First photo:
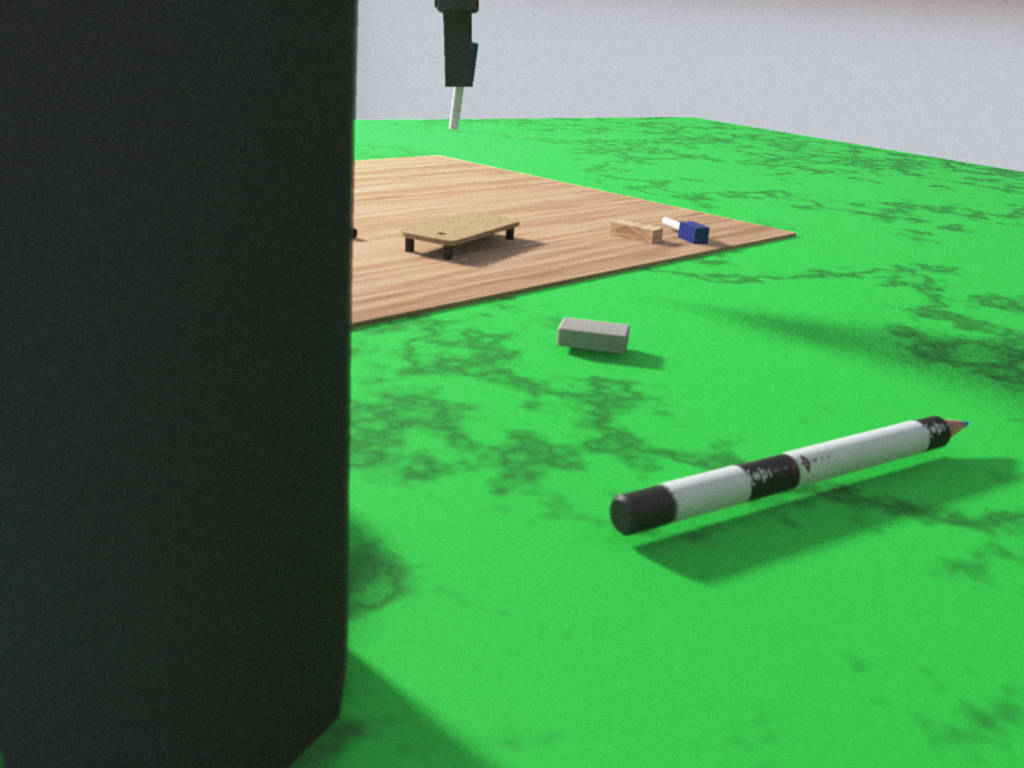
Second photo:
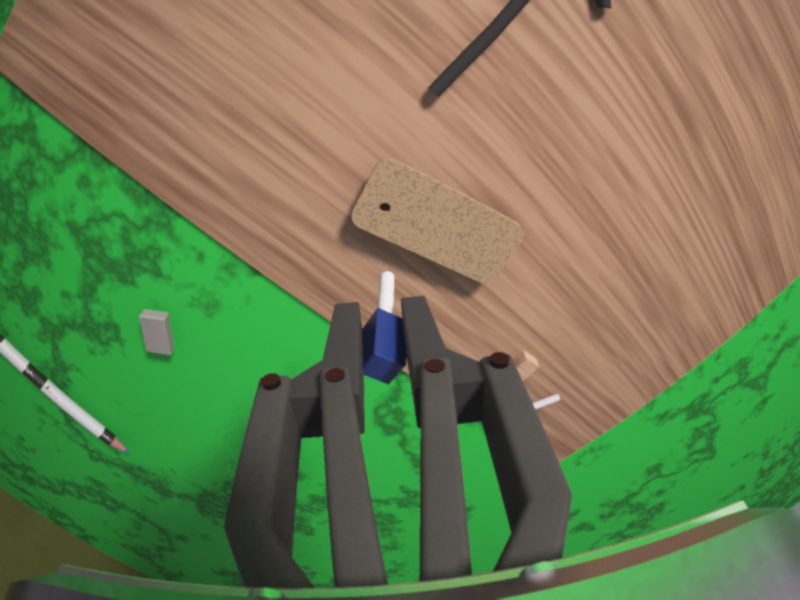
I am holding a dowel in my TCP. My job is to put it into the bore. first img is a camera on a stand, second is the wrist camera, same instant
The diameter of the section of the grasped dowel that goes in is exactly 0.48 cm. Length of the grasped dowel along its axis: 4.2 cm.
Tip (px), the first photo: (453, 128)
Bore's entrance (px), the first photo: (442, 233)
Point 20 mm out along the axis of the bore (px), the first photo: (443, 195)
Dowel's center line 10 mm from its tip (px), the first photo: (456, 108)
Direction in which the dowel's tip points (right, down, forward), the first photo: [-0.16, 0.90, 0.40]
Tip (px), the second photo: (387, 277)
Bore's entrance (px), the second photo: (384, 208)
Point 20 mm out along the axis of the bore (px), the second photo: (385, 226)
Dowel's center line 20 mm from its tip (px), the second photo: (384, 316)
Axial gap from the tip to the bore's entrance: 53.6 mm
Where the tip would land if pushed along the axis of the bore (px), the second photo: (385, 215)
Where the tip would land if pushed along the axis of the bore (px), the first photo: (449, 234)
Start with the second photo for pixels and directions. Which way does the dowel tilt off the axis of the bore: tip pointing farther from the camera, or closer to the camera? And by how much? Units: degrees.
5° closer
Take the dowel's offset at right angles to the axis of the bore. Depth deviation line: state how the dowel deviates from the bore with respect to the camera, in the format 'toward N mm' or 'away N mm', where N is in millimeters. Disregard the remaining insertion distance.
away 3.6 mm
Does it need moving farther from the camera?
No.
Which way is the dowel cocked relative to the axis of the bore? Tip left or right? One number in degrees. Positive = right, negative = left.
+3
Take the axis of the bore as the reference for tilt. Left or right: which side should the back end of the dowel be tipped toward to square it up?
Right
